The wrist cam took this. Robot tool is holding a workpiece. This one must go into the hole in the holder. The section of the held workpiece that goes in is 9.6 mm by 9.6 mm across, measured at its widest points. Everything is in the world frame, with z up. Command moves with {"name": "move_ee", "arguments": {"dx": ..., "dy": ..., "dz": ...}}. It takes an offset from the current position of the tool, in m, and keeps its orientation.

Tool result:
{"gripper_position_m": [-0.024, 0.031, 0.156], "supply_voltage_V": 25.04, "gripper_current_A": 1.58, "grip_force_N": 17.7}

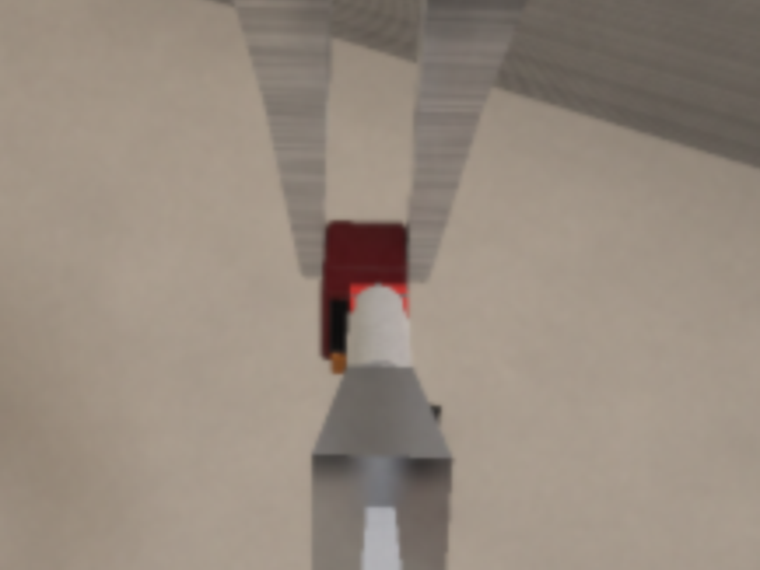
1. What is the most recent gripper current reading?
1.58 A

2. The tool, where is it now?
[-0.024, 0.031, 0.156]
